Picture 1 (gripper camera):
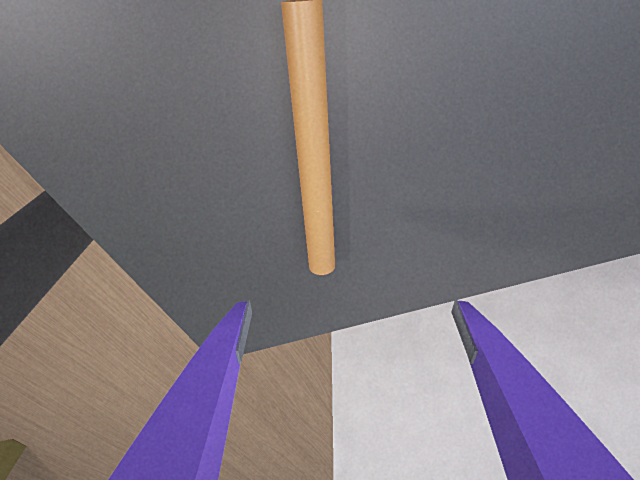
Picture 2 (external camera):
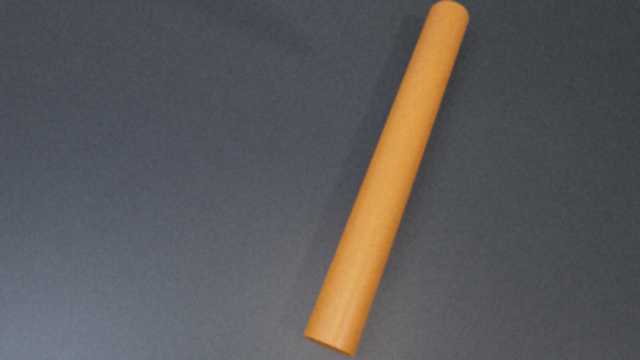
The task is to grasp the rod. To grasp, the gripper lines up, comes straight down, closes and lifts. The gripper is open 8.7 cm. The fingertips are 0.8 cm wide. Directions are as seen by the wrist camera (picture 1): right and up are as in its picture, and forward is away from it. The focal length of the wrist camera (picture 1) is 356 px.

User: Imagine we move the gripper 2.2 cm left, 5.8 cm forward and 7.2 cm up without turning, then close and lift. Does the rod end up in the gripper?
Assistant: Yes.

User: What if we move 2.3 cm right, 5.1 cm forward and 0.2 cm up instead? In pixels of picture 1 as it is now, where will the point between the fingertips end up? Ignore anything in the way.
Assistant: (383, 286)

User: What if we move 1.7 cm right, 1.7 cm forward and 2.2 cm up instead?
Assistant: (383, 253)

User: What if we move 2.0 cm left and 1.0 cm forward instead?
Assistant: (306, 302)

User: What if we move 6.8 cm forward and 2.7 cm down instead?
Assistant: (341, 329)
